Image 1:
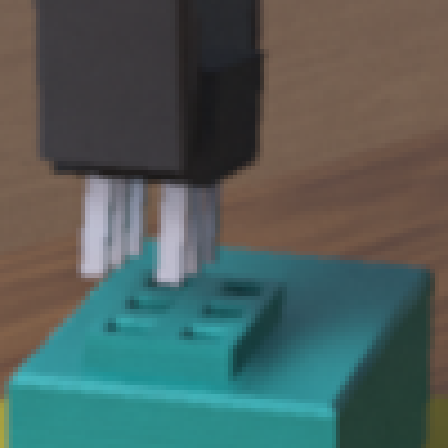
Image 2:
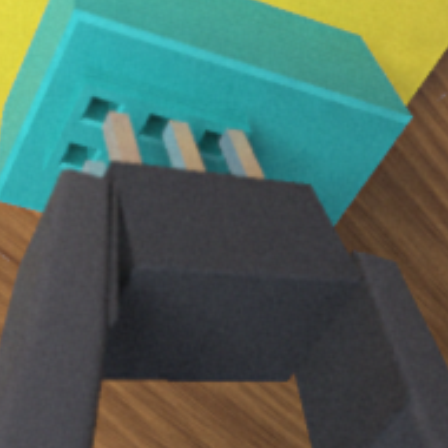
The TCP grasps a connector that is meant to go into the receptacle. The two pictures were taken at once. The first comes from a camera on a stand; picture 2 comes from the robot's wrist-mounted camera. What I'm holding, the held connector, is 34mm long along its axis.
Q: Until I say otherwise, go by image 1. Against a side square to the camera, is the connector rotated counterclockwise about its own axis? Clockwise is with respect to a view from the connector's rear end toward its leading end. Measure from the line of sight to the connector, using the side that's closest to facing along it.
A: No
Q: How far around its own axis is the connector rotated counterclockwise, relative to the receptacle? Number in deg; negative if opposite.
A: 2
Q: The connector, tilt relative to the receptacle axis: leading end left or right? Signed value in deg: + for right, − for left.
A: -3
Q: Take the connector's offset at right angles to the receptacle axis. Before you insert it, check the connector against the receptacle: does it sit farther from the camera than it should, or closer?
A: Farther
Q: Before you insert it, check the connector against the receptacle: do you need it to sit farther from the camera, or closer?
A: Closer
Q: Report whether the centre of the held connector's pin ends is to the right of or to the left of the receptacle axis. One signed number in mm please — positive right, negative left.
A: -5.8
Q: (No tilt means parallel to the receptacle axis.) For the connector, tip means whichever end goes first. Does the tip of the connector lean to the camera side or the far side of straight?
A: It leans to the camera side, by 9°.
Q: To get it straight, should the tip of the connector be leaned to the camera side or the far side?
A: Lean it 9° to the far side.
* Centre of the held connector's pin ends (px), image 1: [150, 267]
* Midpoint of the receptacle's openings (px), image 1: [186, 306]
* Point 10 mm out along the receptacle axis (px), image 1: [187, 246]
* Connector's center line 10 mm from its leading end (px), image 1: [154, 204]
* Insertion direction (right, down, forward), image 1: [-0.03, 0.96, 0.28]
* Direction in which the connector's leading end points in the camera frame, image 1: [-0.07, 0.99, 0.13]
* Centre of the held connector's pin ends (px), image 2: [162, 152]
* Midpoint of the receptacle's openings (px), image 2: [146, 152]
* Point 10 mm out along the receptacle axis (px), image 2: [151, 192]
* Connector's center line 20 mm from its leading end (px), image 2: [192, 246]
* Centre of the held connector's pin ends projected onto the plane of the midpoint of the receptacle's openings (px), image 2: [159, 130]
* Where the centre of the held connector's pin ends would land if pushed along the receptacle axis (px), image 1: [149, 303]
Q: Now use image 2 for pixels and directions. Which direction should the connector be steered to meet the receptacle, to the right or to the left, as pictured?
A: It should be steered to the left.
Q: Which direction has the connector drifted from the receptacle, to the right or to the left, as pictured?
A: It has drifted to the right.
